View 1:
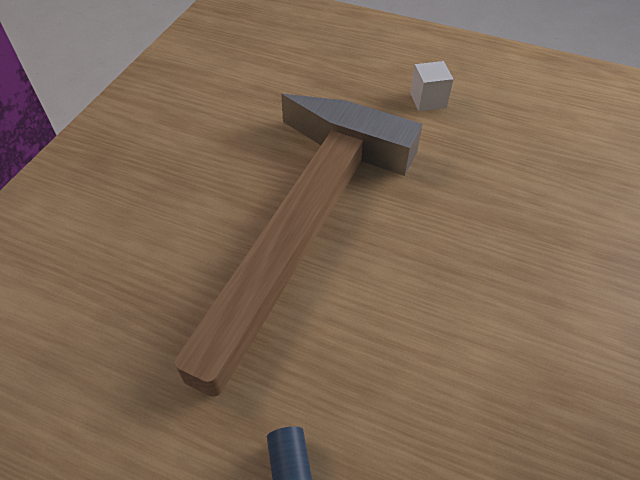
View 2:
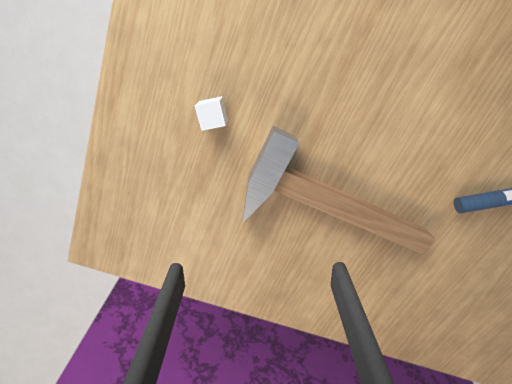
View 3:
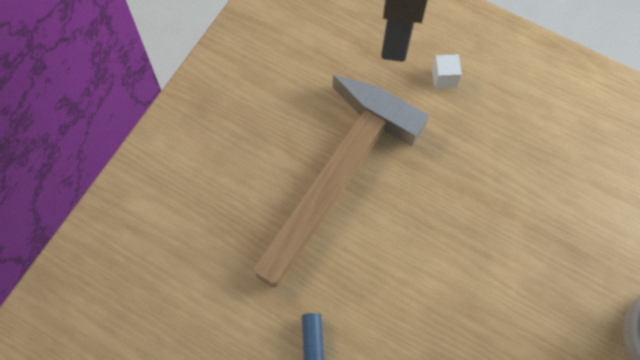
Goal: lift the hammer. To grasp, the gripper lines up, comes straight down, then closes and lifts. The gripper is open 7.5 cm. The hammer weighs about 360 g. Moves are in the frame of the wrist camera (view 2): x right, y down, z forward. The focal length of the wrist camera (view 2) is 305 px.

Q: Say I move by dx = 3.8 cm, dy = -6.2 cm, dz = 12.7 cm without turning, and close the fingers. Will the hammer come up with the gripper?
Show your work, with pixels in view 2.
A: Open fingertips: (257, 171) and (337, 170)
Their height above the table: 1.0 cm
Way in: a finger hits the hammer at (251, 183).
Answer: No.

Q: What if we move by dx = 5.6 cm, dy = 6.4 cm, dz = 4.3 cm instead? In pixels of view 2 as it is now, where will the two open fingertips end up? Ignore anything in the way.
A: (285, 354) and (399, 353)

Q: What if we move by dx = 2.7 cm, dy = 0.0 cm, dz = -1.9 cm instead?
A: (234, 285) and (399, 284)
